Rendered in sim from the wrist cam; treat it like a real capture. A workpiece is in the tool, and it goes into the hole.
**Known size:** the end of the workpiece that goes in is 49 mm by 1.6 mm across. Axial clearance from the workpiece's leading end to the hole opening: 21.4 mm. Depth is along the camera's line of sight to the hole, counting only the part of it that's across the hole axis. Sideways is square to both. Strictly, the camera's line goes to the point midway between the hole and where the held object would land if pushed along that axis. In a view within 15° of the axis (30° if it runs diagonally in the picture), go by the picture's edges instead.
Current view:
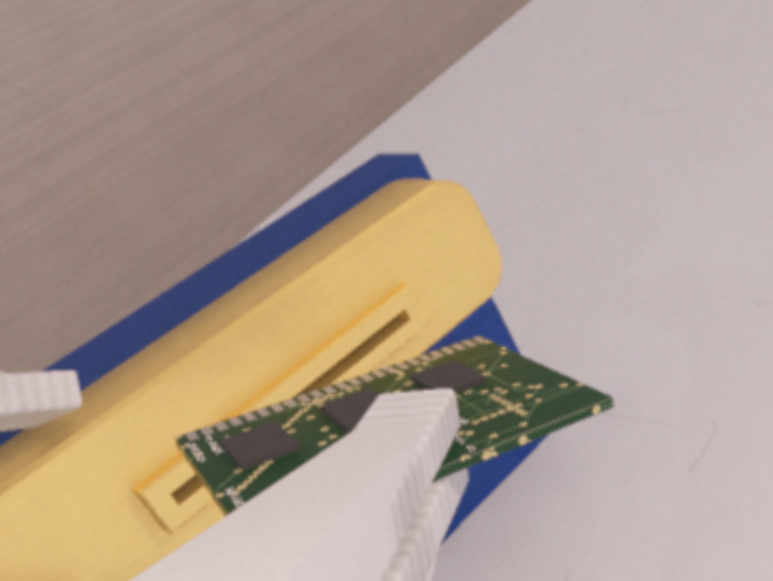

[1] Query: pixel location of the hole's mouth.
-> (301, 398)

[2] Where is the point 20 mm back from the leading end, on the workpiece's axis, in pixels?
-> (388, 420)

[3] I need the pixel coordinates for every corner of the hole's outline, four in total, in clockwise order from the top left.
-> (169, 493), (405, 308), (411, 319), (178, 505)

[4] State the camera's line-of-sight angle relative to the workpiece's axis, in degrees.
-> 24 degrees

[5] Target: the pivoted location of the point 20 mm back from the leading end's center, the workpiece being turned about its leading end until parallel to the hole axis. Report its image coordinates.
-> (410, 408)

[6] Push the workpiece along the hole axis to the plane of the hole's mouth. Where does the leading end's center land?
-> (279, 366)

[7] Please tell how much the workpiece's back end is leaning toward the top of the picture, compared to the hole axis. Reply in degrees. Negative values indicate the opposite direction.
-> -7

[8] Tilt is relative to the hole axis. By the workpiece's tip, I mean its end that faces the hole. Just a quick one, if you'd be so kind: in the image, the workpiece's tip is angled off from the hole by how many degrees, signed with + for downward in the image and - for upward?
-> -7°

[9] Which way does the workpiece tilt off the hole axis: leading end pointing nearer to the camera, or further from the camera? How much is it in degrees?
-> Further, 7 degrees

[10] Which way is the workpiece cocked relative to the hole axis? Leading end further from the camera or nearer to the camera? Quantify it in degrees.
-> Further, 7 degrees

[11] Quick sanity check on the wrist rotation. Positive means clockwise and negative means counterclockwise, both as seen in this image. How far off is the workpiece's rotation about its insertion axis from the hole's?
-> 19°

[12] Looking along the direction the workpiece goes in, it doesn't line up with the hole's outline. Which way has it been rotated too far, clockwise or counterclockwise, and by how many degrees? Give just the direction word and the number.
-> clockwise 19

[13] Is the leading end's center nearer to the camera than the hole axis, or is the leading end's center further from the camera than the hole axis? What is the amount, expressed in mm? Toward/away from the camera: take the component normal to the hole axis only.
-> Nearer, 6.5 mm

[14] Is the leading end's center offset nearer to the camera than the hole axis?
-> Yes

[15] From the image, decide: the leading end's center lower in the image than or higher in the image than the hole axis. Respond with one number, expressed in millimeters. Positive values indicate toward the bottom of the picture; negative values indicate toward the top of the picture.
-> -4.0

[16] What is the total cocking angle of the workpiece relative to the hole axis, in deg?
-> 11 degrees
